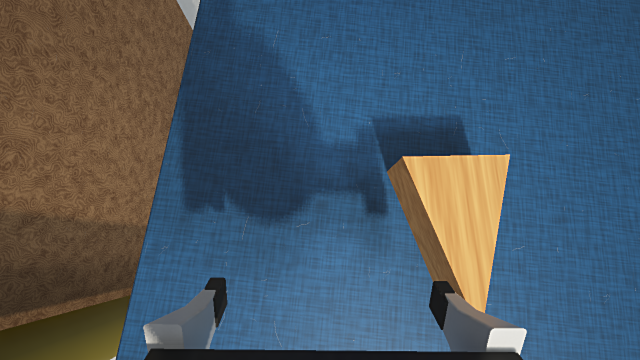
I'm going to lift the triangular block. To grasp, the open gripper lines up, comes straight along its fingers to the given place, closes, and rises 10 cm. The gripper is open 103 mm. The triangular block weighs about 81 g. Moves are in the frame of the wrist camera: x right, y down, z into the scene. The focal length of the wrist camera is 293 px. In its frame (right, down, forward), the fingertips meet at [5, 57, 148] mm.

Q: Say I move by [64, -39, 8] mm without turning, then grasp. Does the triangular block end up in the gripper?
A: No.

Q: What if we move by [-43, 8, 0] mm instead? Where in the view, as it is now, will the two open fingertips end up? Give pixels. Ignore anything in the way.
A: [141, 307] and [346, 310]

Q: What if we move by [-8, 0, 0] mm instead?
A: [211, 290] and [415, 294]

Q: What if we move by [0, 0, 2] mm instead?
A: [228, 289] and [428, 292]

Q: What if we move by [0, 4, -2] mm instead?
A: [225, 301] and [431, 304]
